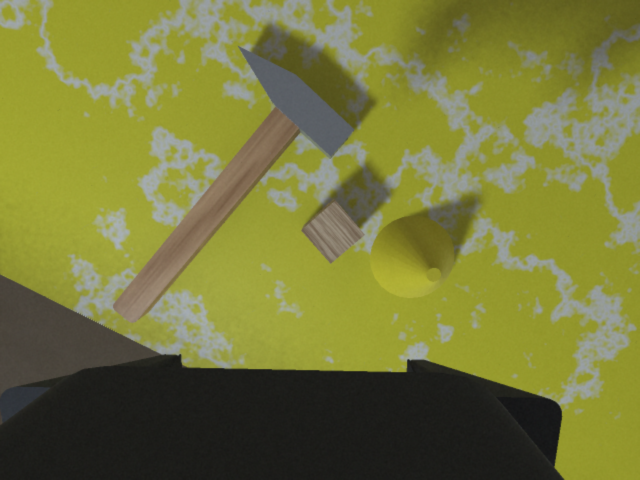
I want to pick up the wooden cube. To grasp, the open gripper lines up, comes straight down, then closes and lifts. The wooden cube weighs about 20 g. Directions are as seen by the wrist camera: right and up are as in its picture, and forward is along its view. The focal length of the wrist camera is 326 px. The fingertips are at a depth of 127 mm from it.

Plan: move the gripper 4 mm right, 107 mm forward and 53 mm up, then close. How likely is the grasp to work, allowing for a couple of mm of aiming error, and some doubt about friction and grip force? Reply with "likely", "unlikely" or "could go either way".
could go either way

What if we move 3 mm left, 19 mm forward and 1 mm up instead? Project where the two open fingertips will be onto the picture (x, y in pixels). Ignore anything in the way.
(194, 344) and (389, 348)

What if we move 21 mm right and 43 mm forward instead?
(256, 331) and (424, 335)
